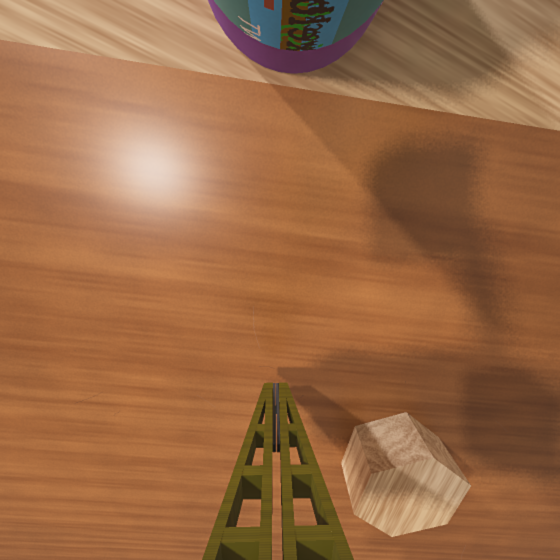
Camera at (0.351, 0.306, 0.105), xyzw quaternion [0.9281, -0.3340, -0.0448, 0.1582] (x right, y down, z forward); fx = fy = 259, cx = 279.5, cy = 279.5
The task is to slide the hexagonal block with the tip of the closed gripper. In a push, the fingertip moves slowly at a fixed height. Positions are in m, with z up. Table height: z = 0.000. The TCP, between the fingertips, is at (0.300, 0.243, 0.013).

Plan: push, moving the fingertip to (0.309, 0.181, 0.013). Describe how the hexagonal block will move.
It slides along with almost no turn.

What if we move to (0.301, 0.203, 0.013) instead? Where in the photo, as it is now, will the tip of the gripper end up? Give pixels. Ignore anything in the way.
(331, 436)
